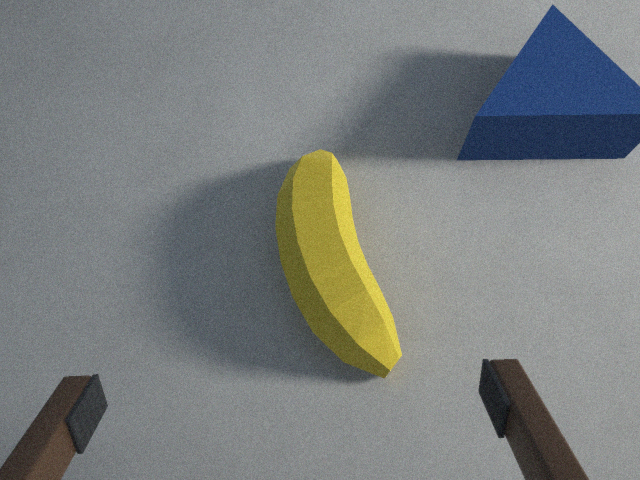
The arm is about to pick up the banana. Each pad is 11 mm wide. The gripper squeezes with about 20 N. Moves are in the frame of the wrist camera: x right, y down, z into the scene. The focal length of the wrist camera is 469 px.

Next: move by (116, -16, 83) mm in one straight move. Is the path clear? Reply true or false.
false
